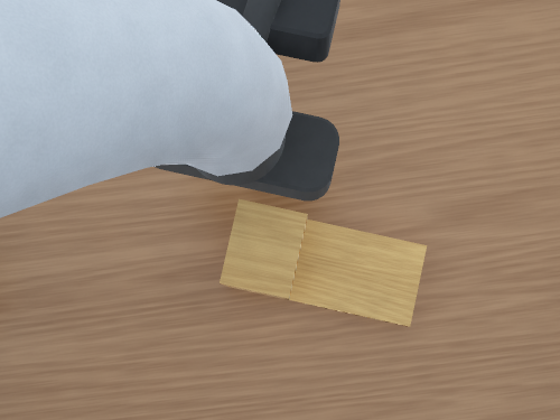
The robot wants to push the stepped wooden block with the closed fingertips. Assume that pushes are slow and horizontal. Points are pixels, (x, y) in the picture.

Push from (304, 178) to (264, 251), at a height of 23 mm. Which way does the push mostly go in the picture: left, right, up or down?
down

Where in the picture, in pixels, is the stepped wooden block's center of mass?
(303, 260)

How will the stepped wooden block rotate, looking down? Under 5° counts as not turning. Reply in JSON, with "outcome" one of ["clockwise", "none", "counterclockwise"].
{"outcome": "counterclockwise"}
